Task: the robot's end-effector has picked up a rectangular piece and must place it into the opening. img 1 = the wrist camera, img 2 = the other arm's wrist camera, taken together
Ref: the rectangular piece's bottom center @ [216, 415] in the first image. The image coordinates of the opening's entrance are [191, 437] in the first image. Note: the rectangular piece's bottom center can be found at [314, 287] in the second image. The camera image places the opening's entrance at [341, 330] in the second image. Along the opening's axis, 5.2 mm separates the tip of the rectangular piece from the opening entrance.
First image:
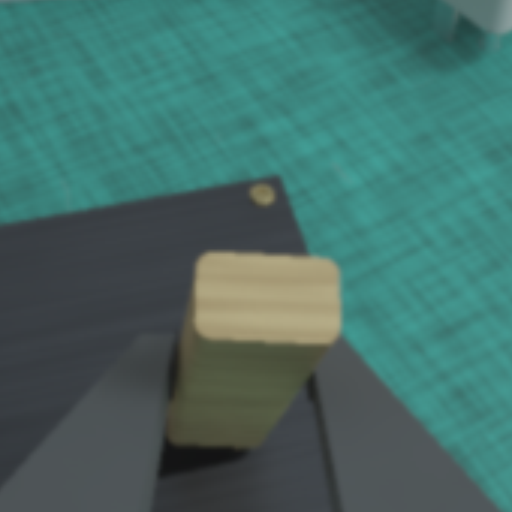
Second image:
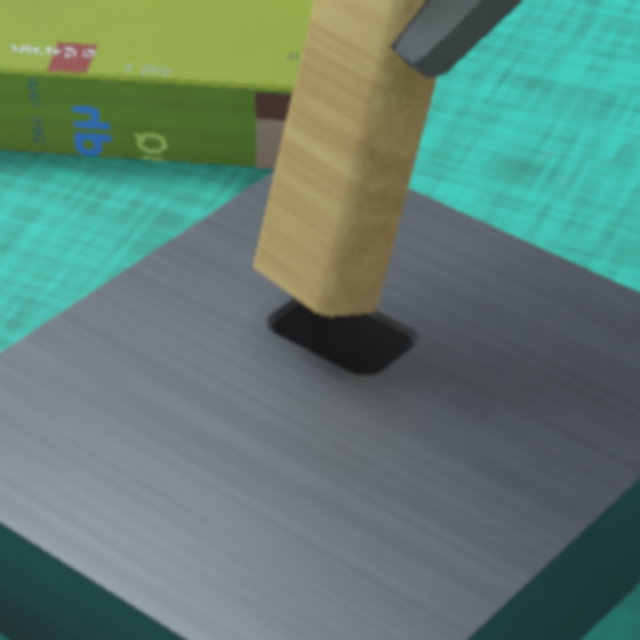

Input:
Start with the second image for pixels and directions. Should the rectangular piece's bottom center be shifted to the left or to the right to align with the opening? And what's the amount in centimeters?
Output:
0.4 cm right
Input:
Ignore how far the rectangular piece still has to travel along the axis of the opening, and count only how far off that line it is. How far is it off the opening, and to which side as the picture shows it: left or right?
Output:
4 mm to the left
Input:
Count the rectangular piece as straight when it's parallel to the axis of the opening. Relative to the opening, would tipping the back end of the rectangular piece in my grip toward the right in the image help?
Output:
No
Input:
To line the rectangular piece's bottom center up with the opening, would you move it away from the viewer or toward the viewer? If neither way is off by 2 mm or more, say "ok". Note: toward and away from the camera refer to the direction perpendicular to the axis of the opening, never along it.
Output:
toward
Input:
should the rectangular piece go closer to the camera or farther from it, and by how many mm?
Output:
closer to the camera, 3 mm
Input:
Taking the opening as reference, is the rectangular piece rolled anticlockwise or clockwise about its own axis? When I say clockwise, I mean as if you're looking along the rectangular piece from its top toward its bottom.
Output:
clockwise
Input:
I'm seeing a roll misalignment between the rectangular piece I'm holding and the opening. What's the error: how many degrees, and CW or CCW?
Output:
15° CW
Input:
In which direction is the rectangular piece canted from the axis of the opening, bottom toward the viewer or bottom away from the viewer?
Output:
toward
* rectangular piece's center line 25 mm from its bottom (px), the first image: [229, 385]
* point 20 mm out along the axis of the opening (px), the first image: [191, 377]
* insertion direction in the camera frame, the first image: [-0.03, 0.67, 0.74]
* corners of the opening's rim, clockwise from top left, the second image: [264, 323], [317, 285], [420, 336], [367, 377]
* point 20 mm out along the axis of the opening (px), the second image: [344, 205]
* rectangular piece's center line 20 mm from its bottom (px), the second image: [349, 145]
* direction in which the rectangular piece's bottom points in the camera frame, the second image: [-0.21, 0.85, 0.48]
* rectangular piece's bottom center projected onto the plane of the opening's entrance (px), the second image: [314, 318]
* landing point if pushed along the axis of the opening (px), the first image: [216, 430]
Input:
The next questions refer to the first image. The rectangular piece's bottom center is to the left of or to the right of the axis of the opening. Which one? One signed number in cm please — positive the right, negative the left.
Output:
0.4
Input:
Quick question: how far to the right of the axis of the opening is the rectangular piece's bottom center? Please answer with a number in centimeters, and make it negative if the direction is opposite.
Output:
0.4
